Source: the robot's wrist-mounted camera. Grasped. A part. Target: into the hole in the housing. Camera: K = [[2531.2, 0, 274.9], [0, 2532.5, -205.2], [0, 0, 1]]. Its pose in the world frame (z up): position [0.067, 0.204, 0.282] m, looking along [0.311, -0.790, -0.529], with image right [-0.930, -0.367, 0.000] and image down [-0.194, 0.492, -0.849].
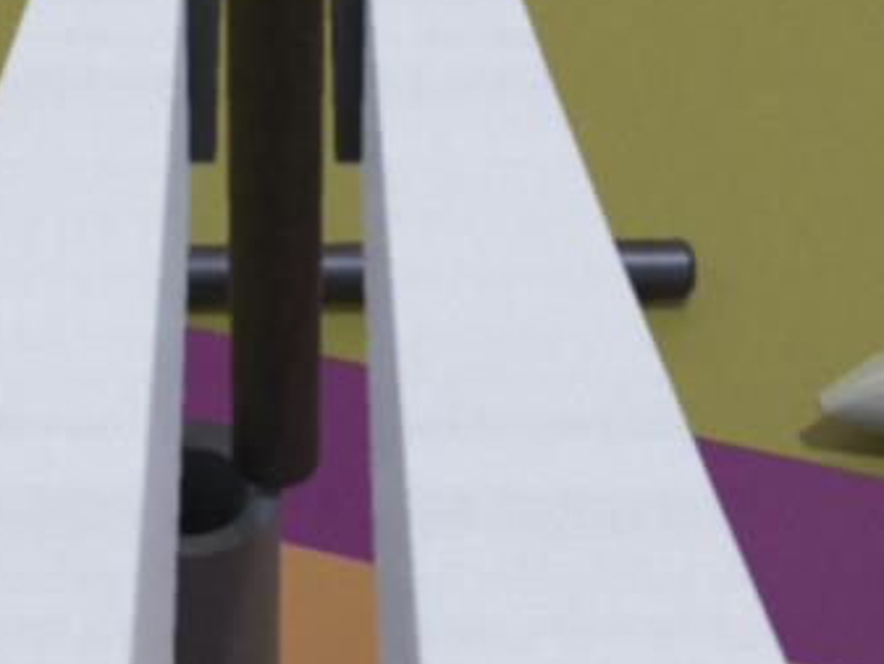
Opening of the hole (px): (190, 484)
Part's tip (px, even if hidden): (275, 465)
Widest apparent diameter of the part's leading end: 63 px
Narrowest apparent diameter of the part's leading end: 47 px
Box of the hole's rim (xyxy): [132, 441, 248, 529]
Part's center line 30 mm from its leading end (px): (275, 119)
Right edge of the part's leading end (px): (306, 464)
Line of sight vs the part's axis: 43.2°
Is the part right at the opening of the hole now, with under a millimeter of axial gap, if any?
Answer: Yes
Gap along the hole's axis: 0.1 mm
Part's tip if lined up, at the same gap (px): (190, 483)
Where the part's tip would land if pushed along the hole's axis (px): (275, 466)
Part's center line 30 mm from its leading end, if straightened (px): (275, 119)
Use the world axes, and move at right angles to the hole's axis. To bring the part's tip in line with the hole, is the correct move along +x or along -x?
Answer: +x
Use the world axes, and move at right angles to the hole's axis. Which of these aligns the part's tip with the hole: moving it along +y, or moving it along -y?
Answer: +y
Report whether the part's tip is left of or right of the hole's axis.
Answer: Right
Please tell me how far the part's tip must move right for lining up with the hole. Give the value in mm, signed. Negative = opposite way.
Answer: -5.8
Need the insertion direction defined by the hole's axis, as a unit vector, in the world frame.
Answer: [0.00, 0.00, -1.00]
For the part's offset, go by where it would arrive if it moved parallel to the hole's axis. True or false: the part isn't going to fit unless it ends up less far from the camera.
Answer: True
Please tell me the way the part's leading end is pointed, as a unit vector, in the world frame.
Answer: [0.00, 0.00, -1.00]
